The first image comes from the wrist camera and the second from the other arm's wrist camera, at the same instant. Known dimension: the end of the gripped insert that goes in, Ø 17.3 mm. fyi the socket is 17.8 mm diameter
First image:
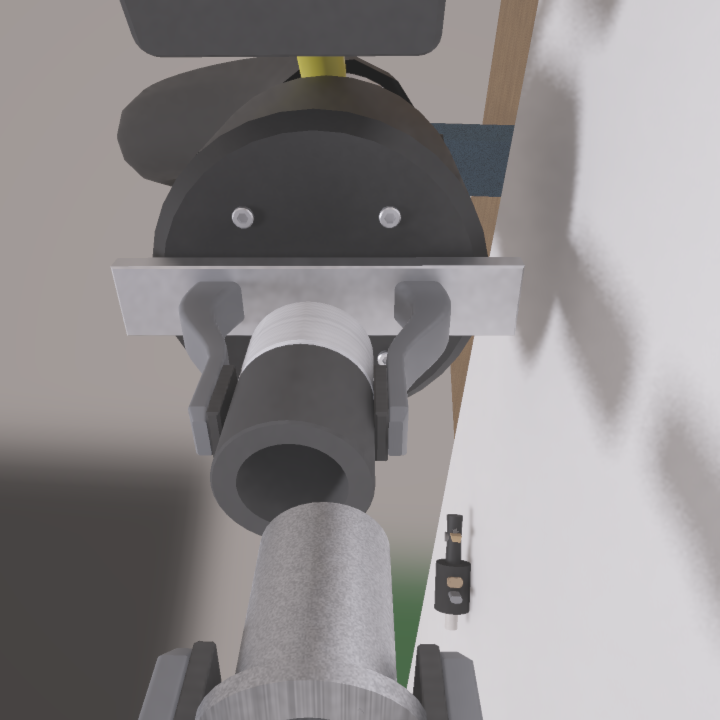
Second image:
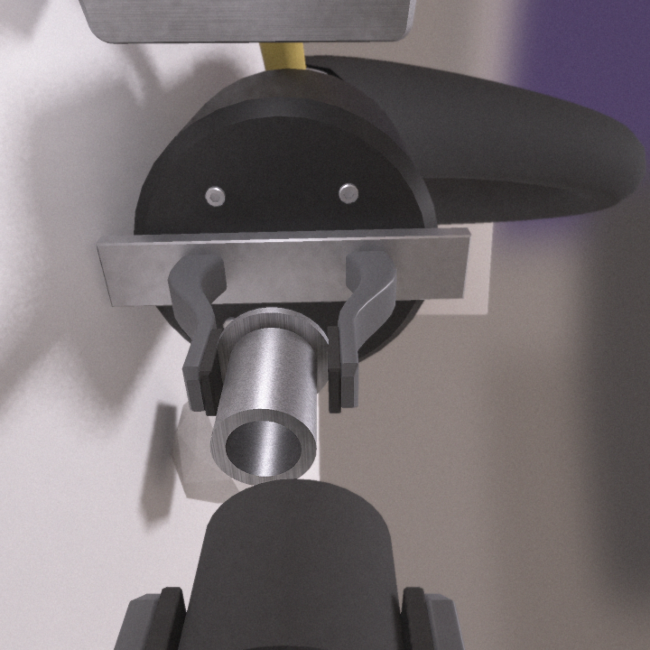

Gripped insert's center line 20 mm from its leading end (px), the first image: (315,696)
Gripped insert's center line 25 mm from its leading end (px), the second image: (274,359)
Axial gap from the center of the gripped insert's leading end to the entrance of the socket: 15.8 mm
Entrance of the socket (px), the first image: (292,487)
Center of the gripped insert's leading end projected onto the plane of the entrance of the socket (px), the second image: (252,527)
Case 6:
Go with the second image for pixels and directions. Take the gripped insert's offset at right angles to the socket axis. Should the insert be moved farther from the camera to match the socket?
Yes
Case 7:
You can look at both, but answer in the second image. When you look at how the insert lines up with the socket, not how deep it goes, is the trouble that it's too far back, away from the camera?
No
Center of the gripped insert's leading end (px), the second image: (263,449)
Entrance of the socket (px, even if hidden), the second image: (298,545)
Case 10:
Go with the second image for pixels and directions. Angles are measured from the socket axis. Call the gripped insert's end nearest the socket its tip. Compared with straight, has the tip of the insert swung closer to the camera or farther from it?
farther
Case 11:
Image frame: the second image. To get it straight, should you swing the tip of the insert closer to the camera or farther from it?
closer
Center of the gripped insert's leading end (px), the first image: (325,551)
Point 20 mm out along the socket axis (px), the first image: (276,596)
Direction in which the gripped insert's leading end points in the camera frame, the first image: [0.00, -0.49, 0.87]
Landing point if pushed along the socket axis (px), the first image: (330,469)
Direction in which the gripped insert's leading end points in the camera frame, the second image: [0.01, 0.53, -0.85]
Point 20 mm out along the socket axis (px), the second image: (302,449)
